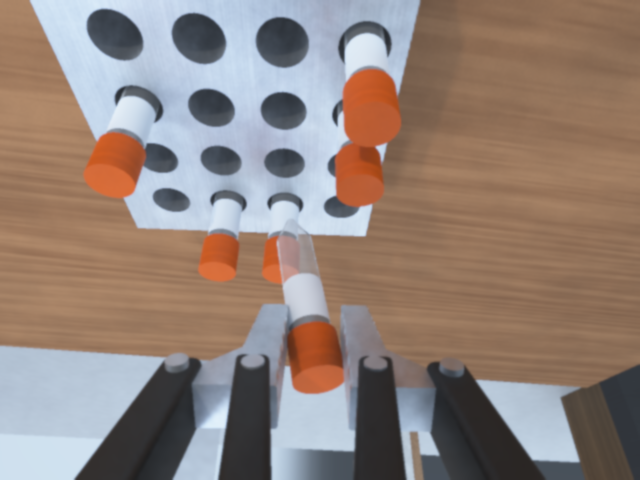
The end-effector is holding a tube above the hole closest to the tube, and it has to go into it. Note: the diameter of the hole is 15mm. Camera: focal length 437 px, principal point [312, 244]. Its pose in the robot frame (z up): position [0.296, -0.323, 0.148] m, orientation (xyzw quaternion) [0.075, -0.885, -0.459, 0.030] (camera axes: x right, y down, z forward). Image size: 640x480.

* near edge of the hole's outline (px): [285, 148]
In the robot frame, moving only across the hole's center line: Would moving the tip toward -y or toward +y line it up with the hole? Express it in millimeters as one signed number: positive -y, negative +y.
2.7
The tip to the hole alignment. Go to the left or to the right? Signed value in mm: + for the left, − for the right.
3.4
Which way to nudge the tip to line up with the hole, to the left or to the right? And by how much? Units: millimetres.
3.4 mm left
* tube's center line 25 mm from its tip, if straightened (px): [286, 285]
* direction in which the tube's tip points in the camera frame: [-0.15, -0.69, 0.71]
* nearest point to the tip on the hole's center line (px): [280, 215]
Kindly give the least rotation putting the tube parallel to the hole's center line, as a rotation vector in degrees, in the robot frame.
[-12, 8, 0]
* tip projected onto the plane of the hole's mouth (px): [293, 170]
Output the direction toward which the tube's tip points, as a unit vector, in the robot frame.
[0.14, 0.21, -0.97]
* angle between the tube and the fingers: 28°
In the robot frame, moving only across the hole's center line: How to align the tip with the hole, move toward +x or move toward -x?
+x
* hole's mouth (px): [284, 163]
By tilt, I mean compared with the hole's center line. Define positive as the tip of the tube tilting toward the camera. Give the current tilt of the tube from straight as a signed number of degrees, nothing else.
-12
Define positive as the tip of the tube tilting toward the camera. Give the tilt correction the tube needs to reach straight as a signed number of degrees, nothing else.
12
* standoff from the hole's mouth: 24.3 mm
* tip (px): [290, 221]
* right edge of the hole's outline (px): [305, 165]
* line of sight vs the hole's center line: 45°
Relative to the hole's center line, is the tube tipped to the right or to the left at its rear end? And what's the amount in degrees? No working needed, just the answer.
9° right
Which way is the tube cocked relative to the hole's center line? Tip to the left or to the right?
left
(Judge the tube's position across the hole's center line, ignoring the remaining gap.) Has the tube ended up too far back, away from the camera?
Yes
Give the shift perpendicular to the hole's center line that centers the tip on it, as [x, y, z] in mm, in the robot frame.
[3.6, -2.7, 0.0]
